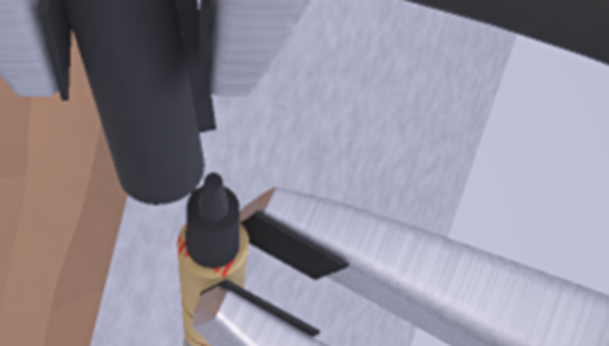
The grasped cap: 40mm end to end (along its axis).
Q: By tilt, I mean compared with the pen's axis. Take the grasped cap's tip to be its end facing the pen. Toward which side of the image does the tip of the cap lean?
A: Right

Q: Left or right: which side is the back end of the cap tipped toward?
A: Left

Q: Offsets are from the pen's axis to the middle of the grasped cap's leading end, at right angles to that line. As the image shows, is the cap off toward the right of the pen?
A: No

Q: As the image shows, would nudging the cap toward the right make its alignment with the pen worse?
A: No

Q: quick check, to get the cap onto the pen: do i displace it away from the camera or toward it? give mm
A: toward the camera, 1.6 mm

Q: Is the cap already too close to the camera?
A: No

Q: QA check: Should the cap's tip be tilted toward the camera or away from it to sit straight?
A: The tip should be tilted 10° away from the camera.

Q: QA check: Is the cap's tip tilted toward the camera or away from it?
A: The tip is tilted 10° toward the camera.
